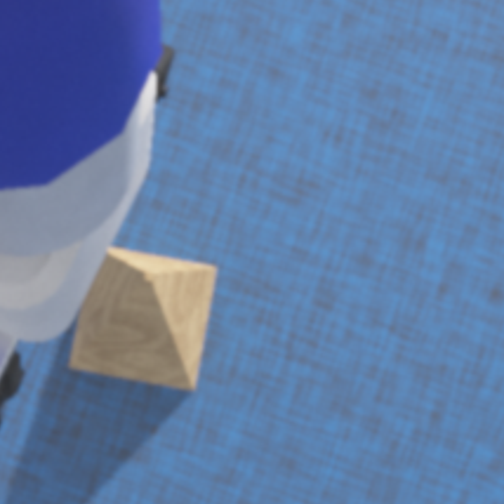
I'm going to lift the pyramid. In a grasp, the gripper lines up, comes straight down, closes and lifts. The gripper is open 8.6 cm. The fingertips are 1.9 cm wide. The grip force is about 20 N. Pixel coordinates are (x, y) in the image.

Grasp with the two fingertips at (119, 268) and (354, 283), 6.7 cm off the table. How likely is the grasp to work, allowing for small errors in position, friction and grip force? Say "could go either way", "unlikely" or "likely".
could go either way
